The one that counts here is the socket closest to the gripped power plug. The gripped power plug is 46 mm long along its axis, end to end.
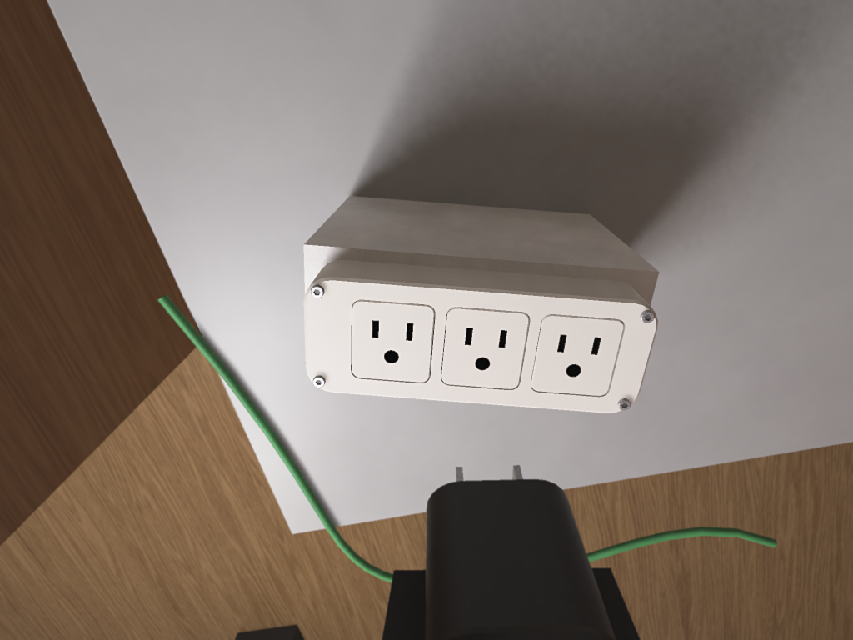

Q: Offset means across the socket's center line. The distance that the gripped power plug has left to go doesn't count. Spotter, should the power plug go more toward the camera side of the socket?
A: No

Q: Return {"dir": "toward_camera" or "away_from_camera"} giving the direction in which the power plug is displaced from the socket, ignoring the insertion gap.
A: {"dir": "toward_camera"}

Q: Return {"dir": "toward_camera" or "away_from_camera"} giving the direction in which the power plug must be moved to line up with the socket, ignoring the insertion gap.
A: {"dir": "away_from_camera"}

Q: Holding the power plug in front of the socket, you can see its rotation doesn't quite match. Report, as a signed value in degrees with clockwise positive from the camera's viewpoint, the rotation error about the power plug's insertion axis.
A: -6 degrees

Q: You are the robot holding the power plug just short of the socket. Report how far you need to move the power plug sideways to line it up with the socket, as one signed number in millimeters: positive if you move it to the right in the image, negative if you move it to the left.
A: +4.5 mm

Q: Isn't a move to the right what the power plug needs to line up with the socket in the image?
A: Yes
